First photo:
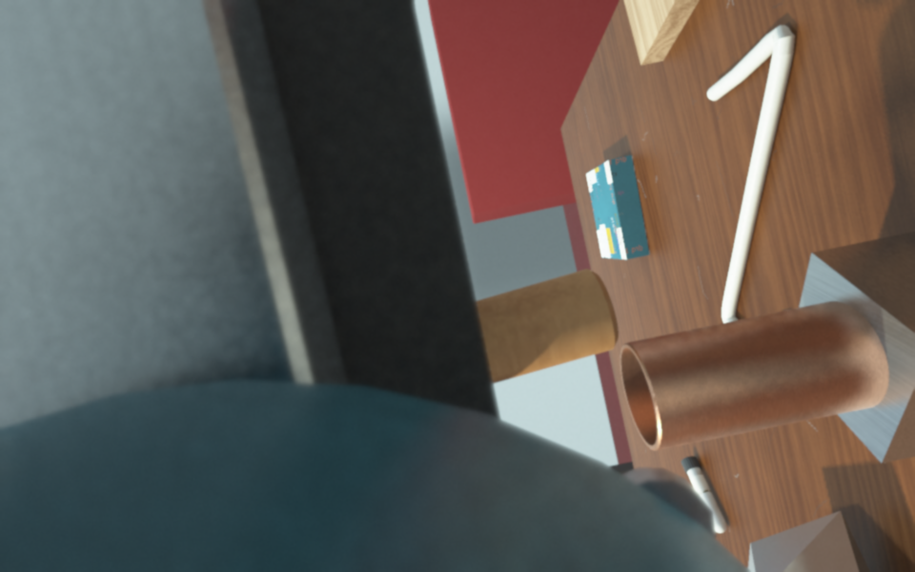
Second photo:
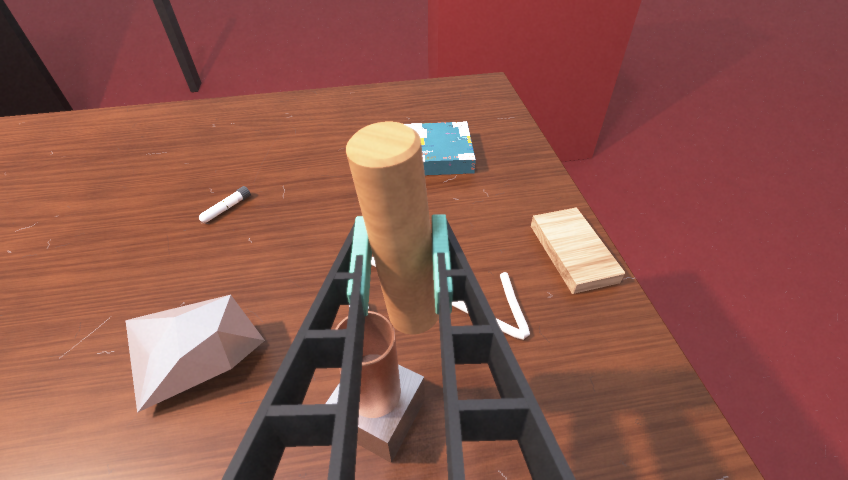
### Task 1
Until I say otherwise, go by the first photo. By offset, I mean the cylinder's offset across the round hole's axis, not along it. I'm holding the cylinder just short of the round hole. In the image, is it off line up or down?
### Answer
up
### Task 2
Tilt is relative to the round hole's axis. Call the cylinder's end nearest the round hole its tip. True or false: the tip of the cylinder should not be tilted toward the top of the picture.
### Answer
True
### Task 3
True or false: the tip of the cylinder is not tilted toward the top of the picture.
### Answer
False
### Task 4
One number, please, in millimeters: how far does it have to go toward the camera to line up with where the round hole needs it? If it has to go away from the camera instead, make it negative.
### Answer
+3.1 mm
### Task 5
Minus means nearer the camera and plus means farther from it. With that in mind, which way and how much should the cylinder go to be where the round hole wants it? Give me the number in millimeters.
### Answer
-3.1 mm
